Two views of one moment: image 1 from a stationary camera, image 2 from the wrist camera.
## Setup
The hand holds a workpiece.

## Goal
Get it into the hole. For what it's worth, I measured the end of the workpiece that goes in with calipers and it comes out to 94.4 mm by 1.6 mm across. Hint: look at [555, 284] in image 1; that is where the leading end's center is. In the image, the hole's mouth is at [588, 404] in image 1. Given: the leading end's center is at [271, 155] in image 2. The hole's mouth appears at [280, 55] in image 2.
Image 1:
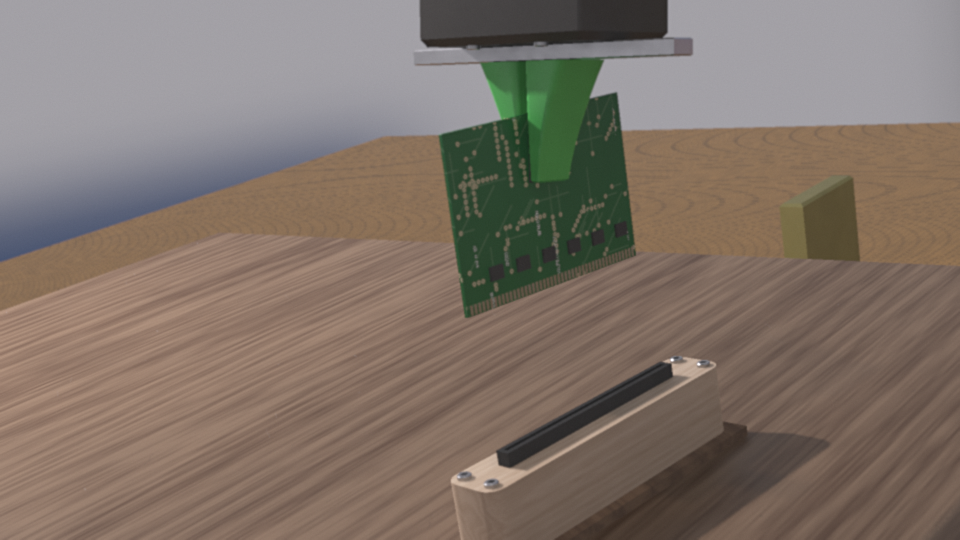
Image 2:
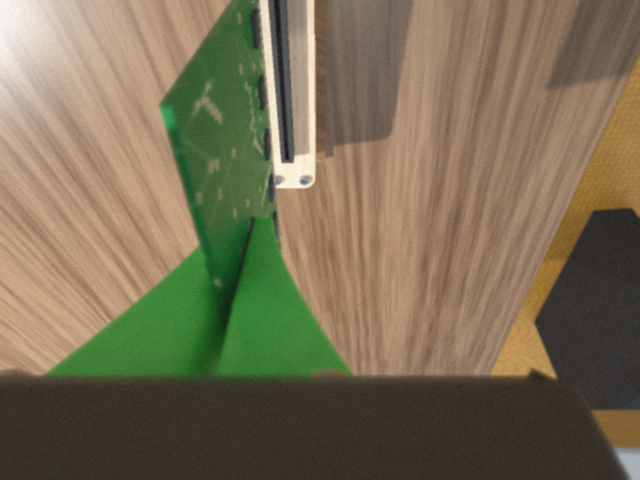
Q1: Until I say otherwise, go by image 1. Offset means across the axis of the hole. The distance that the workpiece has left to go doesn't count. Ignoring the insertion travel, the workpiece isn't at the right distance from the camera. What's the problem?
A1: It's too close to the camera.
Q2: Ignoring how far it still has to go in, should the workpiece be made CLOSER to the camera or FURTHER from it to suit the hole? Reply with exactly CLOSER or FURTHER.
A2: FURTHER
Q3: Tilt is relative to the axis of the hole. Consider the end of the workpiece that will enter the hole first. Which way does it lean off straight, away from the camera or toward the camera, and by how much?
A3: Toward the camera, 3°
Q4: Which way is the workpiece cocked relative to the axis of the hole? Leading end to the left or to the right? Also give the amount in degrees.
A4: Left, 1 deg
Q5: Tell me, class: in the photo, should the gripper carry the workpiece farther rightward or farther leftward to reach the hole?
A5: It should carry it farther rightward.
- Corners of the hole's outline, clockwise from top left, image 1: [507, 447], [657, 365], [661, 365], [511, 448]
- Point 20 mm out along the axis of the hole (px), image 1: [582, 356]
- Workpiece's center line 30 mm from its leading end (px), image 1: [545, 207]
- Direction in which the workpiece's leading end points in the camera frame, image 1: [0.14, 0.97, 0.21]
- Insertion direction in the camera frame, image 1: [0.15, 0.95, 0.26]
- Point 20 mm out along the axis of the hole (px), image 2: [276, 79]
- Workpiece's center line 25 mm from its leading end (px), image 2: [260, 207]
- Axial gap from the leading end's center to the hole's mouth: 52.0 mm
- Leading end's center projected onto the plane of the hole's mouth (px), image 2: [282, 78]
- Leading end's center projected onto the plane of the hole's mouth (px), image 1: [574, 412]
